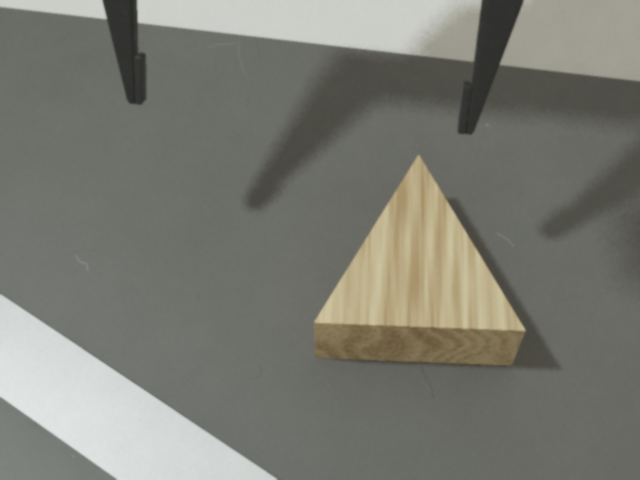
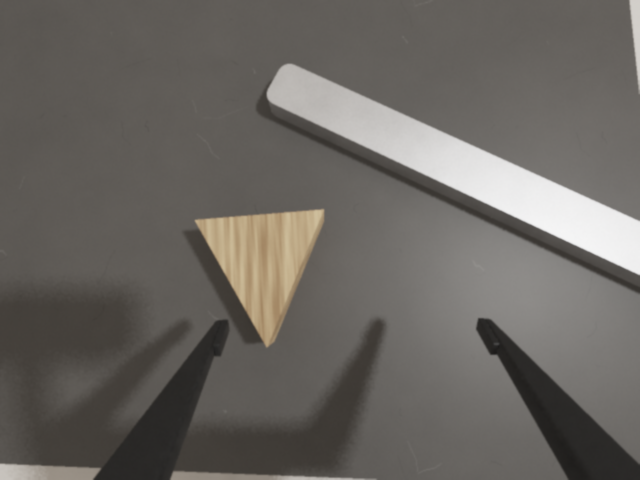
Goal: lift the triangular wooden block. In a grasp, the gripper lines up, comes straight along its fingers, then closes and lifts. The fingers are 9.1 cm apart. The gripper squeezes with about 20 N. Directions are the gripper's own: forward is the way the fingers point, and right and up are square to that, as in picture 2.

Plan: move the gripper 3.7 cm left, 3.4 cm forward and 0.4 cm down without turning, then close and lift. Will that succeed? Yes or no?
No

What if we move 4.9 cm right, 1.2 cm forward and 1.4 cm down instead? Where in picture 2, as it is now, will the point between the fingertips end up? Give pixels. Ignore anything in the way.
[468, 331]

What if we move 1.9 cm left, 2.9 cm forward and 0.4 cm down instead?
[305, 289]

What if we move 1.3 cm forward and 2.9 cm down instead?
[348, 359]

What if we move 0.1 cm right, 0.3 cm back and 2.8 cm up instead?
[359, 261]

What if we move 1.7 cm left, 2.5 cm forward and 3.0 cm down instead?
[310, 342]

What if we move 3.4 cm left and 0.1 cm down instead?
[260, 325]
